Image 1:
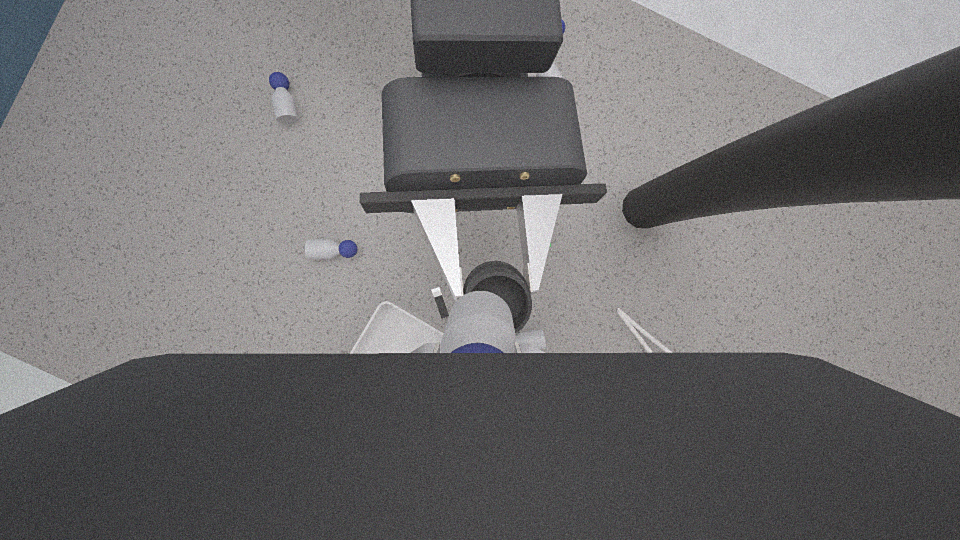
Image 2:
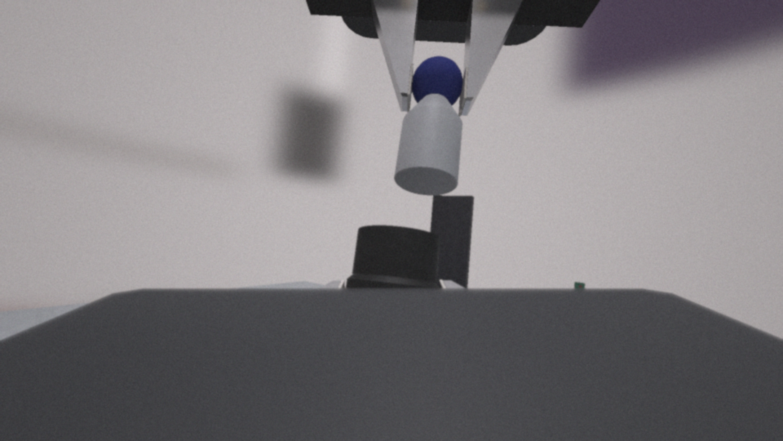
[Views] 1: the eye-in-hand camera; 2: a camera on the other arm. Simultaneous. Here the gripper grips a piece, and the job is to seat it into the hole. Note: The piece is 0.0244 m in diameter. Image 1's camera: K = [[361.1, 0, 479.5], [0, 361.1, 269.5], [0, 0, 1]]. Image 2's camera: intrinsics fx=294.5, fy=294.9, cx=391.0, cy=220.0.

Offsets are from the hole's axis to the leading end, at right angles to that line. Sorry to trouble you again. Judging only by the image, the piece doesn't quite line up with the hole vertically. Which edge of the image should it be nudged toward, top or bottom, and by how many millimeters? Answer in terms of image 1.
Top, 0.8 mm

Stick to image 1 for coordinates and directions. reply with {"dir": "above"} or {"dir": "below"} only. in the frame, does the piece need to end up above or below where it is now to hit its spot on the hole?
{"dir": "above"}

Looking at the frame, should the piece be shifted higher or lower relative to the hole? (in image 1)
Higher

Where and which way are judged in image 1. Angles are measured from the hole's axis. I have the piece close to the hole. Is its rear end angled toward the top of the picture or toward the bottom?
Bottom

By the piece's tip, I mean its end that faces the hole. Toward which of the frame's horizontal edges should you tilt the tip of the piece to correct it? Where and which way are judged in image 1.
Toward the bottom edge

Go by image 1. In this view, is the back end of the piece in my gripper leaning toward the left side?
Yes

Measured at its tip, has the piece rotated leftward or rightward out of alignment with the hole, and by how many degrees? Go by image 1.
Rightward, 2°

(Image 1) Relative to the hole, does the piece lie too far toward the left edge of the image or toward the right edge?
It lies too far toward the left edge.

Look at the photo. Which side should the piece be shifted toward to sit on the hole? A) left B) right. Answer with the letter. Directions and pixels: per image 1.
B

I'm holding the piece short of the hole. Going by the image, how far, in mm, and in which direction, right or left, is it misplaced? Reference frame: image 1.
8.0 mm, left
